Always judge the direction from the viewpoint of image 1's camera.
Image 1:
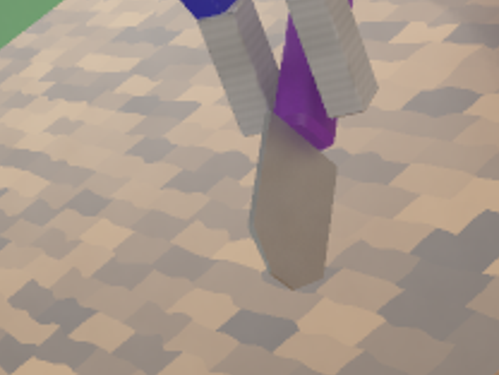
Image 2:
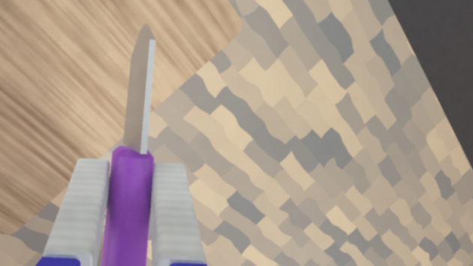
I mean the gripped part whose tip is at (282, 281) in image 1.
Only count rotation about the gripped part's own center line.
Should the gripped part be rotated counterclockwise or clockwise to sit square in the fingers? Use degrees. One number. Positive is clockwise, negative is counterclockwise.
13
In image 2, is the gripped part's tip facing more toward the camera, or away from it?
away
